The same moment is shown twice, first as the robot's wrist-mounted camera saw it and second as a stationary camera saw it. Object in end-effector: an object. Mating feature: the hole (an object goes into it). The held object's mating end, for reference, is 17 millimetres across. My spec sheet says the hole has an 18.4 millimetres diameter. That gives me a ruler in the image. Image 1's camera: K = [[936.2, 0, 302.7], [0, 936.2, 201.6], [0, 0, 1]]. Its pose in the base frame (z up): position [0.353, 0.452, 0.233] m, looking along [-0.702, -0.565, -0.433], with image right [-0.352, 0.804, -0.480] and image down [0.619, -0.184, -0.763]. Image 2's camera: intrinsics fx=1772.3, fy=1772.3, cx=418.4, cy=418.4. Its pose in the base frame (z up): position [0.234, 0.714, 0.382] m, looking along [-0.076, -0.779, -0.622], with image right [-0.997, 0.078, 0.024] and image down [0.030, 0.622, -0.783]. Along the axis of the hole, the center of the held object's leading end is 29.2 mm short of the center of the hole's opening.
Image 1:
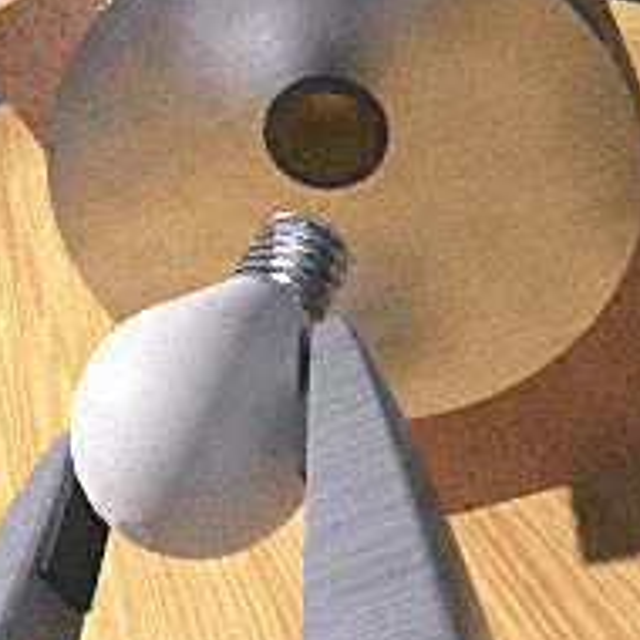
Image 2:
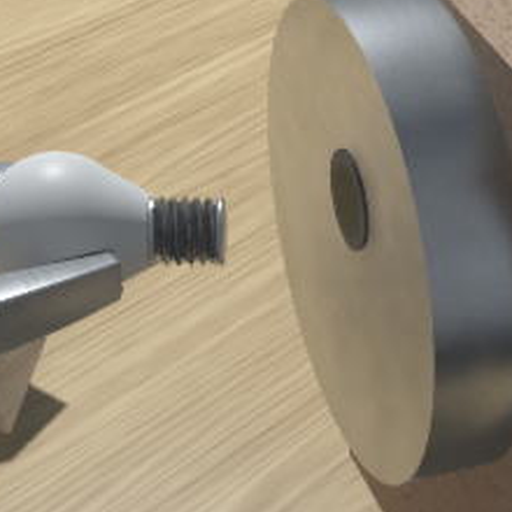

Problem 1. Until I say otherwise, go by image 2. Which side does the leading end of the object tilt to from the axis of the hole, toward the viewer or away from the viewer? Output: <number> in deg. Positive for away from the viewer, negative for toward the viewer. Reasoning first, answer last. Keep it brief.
If it were straight, the object would be seen about 77° from end-on
It's seen about 94° from end-on
Its rear end leans 94 - 77 = 17° away from the viewer, so its leading end points toward the viewer
=> -17
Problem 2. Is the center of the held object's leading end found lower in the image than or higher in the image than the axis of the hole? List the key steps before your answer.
Leading end at (224, 231), hole at (346, 200)
Gap along the axis ≈ 29.2 mm
Pushed straight in, it lands at (342, 209)
Its miss has a component of 8.4 px toward the bottom of the picture
Scale that way ≈ 4.26 px/mm
Offset = 8.4 / 4.26 = 2.0 mm
=> Lower
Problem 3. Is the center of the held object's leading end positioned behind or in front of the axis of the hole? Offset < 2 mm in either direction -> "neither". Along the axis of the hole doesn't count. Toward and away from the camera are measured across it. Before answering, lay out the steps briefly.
Image 2: leading end at (224, 231), hole at (346, 200)
Image 1: leading end at (307, 246), hole at (325, 136)
Let g be the gap along the axis, d the offset away from image 2's camera, and s the offset downward in image 2
s ≈ 2.0 mm
In image 2 it looks 29.4 mm out along the axis: 0.96 g + 0.29 d = 29.4
In image 1 it looks 18.9 mm out along the axis: 0.49 g + 0.82 d + 0.3 s = 18.9
Solving: g = 29.1 mm, d = 4.9 mm
=> Behind
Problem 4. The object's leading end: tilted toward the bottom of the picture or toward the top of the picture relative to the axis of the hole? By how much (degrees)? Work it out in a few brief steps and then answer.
Leading end at (224, 231)
50 mm back along its center line: (8, 229)
If it were straight, that would be at (9, 271)
The difference has a component of 42.2 px toward the top of the picture
At about 4.42 px/mm, that's 42.2 / 4.42 = 9.5 mm
Its rear end leans asin(9.5 / 50) = 11° that way, so its leading end points toward the bottom of the picture
=> 11 degrees down
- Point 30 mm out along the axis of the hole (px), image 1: (310, 223)
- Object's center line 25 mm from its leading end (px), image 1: (242, 355)
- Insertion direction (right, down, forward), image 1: [0.10, -0.54, 0.84]
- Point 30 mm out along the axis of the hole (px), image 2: (223, 223)
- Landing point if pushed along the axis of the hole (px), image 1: (322, 160)
